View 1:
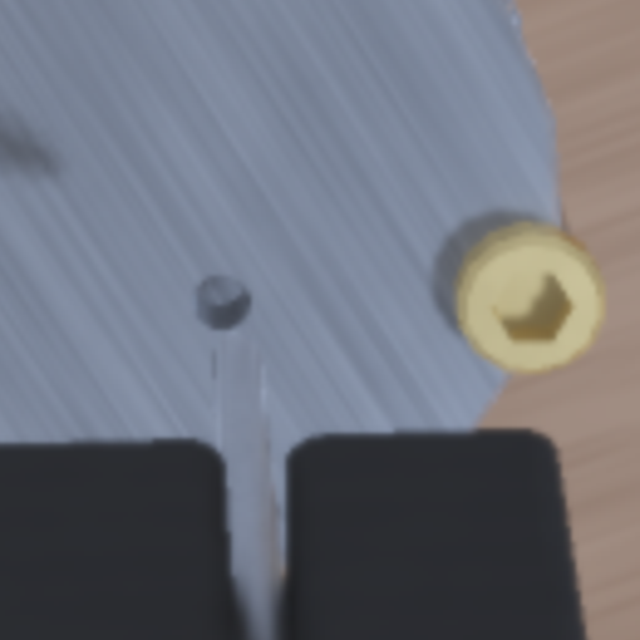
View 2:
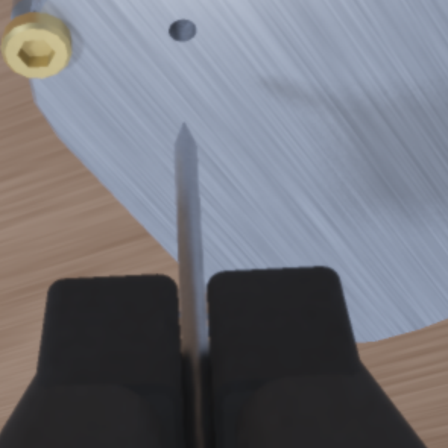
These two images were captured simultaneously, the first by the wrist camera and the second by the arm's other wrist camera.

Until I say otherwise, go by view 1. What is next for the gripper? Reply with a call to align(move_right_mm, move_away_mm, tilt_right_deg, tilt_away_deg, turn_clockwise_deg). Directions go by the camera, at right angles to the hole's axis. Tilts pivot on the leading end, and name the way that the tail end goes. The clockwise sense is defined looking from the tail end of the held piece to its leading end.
align(-0.4, 2.2, 0, 0, 0)
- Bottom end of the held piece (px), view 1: (234, 333)
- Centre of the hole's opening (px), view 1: (221, 302)
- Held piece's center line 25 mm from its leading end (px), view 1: (257, 592)
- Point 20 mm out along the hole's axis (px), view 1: (236, 487)
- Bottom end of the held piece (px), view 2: (184, 123)
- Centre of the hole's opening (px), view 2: (182, 30)
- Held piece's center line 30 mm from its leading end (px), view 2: (198, 416)
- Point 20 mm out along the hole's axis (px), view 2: (191, 191)
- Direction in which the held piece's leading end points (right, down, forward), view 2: [0.03, -0.73, 0.68]
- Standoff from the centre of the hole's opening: 10 mm
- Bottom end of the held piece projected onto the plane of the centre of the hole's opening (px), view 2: (180, 51)
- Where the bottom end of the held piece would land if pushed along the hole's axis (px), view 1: (226, 251)
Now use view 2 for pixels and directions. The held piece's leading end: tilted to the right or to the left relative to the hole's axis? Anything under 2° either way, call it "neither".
neither
